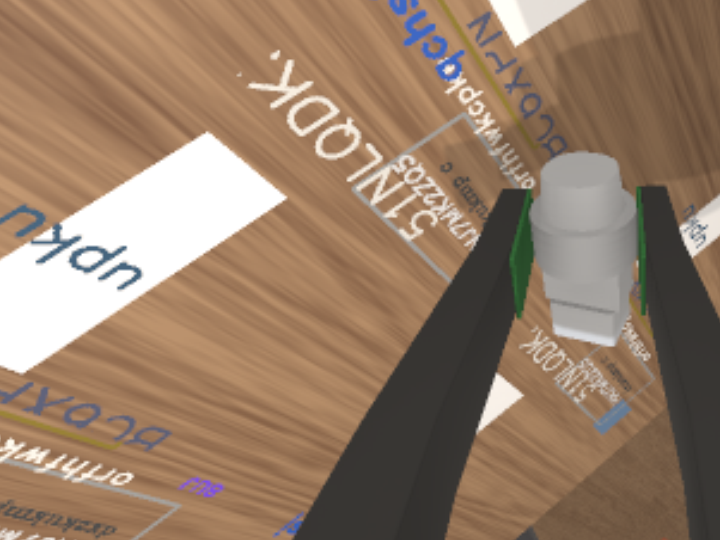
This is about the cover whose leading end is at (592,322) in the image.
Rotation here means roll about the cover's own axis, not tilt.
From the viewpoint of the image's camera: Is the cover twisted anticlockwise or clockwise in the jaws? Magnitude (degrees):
clockwise, 19°
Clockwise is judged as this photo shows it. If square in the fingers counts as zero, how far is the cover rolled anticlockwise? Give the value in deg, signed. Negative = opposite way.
-19
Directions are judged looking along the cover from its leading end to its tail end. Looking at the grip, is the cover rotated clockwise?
no
